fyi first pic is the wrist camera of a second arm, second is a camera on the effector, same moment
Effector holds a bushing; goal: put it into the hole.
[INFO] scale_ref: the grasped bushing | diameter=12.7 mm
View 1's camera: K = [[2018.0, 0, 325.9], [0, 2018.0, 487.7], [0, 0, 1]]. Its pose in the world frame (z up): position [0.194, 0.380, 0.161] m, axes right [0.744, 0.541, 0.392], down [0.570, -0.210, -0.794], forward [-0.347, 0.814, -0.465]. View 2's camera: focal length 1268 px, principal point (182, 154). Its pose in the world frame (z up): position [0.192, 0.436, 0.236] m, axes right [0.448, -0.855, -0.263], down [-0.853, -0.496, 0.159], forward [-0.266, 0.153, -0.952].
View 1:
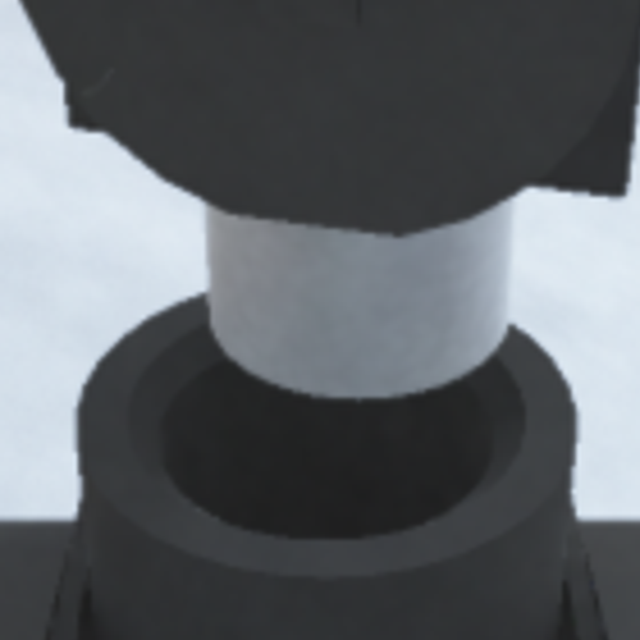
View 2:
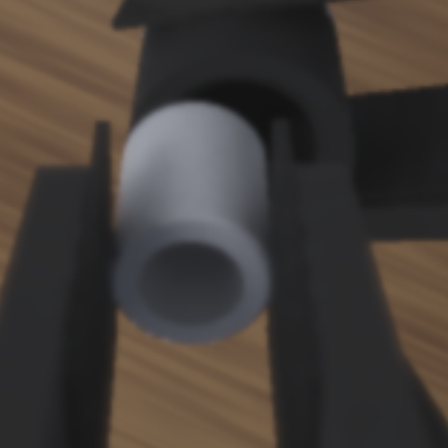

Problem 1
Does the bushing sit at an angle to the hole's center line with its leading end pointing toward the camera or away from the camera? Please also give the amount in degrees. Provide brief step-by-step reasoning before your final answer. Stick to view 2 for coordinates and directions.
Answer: If it were straight, the bushing would be seen about 31° from end-on
It's seen about 32° from end-on
Its tail end leans 32 - 31 = 1° away from the camera, so its leading end points toward the camera
=> toward, 1°
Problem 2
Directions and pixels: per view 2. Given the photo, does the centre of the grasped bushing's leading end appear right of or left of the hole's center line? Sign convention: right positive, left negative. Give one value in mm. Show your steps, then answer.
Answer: Leading end at (193, 165), hole at (240, 156)
Gap along the axis ≈ 2.5 mm
Pushed straight in, it lands at (194, 151)
Its miss has a component of 45.6 px left
Scale that way ≈ 11.01 px/mm
Offset = 45.6 / 11.01 = 4.1 mm
=> -4.1
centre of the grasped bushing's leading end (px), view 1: (359, 307)
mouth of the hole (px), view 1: (326, 410)
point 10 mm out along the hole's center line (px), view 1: (326, 201)
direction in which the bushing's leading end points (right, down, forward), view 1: [0.02, 0.77, 0.64]
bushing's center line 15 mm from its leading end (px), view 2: (191, 265)
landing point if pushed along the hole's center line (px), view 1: (359, 355)
